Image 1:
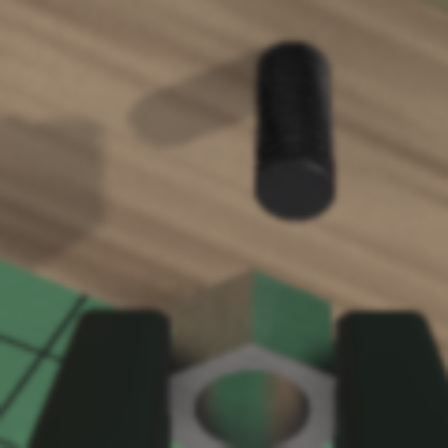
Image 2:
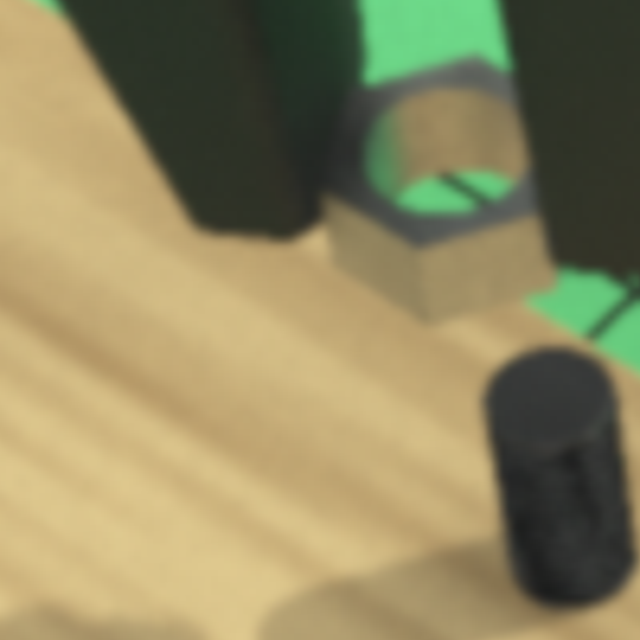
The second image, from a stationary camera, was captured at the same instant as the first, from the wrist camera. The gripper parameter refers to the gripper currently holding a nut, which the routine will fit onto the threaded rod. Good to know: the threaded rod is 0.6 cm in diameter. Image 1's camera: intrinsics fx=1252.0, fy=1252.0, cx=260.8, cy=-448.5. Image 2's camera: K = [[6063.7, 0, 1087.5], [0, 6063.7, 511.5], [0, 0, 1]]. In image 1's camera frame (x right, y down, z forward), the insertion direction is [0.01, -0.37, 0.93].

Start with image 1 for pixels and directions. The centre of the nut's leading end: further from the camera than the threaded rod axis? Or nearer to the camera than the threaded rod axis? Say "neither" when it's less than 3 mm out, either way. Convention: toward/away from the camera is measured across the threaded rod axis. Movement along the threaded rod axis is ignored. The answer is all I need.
neither
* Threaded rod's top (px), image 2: (549, 393)
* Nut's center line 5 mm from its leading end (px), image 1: (252, 408)
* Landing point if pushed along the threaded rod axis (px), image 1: (254, 193)
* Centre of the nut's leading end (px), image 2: (459, 232)
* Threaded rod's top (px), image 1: (295, 193)
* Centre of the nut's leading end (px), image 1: (253, 328)
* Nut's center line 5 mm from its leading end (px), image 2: (447, 151)
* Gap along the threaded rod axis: 10 mm
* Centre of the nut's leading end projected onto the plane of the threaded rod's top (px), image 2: (484, 386)
